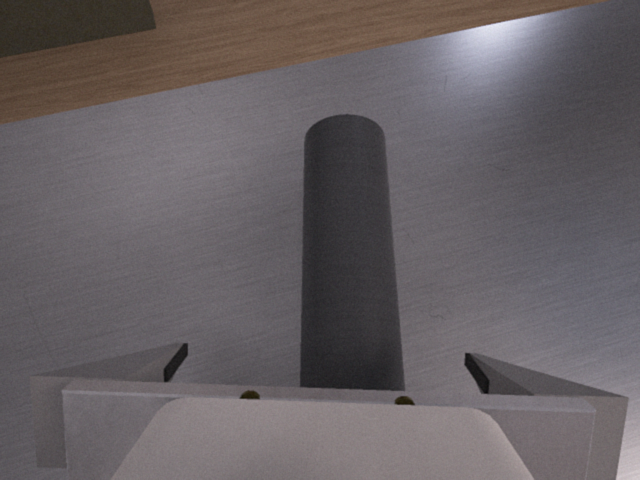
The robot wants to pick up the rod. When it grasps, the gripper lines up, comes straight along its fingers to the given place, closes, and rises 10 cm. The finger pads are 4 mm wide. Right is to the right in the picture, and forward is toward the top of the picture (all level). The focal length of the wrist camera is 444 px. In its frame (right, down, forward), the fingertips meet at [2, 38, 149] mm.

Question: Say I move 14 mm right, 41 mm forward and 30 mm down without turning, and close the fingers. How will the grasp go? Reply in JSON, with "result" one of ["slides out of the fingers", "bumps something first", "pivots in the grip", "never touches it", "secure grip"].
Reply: {"result": "secure grip"}

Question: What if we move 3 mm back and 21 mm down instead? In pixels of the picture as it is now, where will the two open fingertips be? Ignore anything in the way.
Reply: [201, 369] and [449, 378]

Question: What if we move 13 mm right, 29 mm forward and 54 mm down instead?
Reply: [252, 310] and [448, 317]

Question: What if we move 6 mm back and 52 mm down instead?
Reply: [218, 388] and [431, 396]
